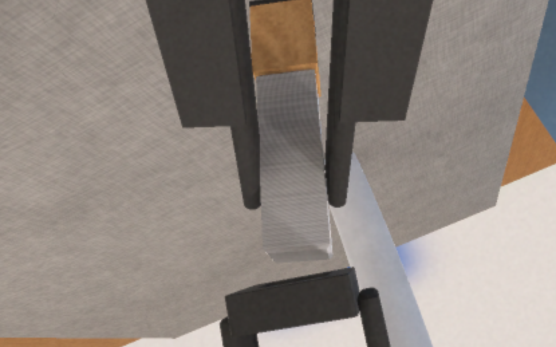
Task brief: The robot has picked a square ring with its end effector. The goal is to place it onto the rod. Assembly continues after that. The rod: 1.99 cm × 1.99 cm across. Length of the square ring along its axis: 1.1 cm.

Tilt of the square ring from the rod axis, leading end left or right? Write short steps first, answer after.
Leading end at (295, 279)
10 mm back along its center line: (301, 312)
If it were straight, that would be at (297, 313)
The difference has a component of 4.3 px right
At about 3.3 px/mm, that's 4.3 / 3.3 = 1.3 mm
Its back end leans asin(1.3 / 10) = 7° that way, so its leading end points left
Answer: Left

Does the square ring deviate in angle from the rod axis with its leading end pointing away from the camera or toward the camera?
Toward

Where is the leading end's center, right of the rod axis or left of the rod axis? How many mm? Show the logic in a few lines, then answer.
Leading end at (295, 279), rod at (300, 256)
Gap along the axis ≈ 6.9 mm
Pushed straight on, it lands at (293, 257)
Its miss has a component of 6.3 px left
Scale that way ≈ 3.2 px/mm
Offset = 6.3 / 3.2 = 2.0 mm
Answer: Left, 2.0 mm

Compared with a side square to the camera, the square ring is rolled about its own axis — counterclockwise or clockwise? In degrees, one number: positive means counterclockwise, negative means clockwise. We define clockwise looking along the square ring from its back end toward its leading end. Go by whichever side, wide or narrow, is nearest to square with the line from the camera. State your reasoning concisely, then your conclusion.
Across its leading end, its midline runs from (240, 289) to (351, 269)
Square to the camera, that would run from (238, 290) to (351, 269)
So it's rolled about 11° counterclockwise
Answer: +11

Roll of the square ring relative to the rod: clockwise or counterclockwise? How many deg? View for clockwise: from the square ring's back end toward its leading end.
Counterclockwise, 5°

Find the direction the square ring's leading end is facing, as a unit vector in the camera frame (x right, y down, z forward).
[-0.19, -0.97, 0.17]
